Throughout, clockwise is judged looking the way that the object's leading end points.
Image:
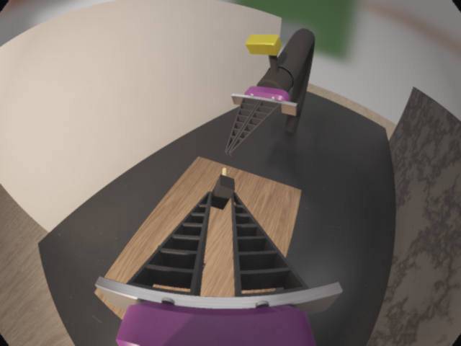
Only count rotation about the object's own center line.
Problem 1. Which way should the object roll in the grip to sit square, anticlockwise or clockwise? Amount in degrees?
anticlockwise, 23 degrees
